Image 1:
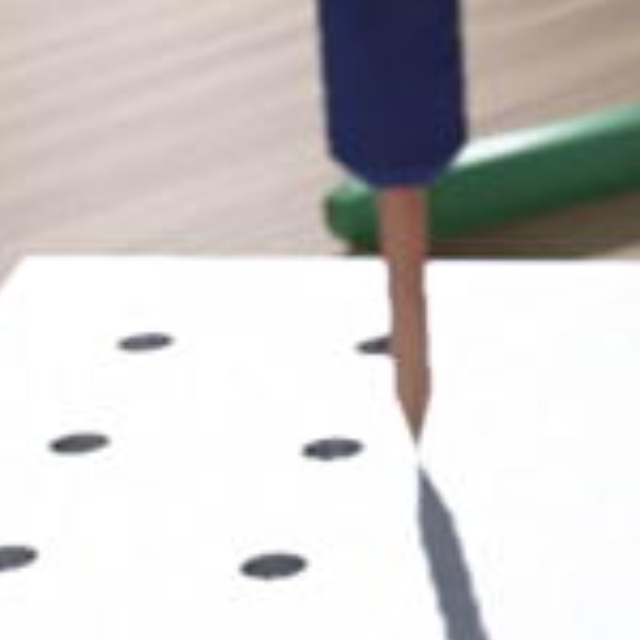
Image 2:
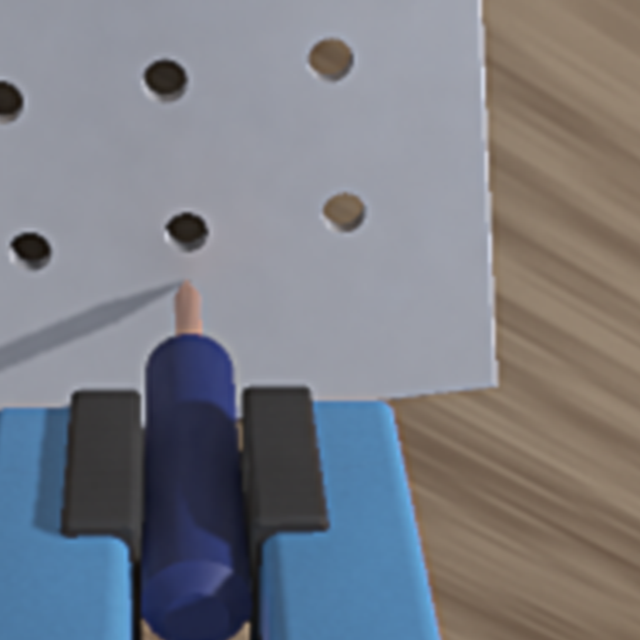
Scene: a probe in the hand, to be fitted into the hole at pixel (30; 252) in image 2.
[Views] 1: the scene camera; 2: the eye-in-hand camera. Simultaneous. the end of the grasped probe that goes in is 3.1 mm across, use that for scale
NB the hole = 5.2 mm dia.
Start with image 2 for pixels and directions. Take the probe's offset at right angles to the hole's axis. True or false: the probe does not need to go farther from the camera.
True
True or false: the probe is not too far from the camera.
False
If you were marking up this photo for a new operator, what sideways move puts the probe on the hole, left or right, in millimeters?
Left, 19 mm
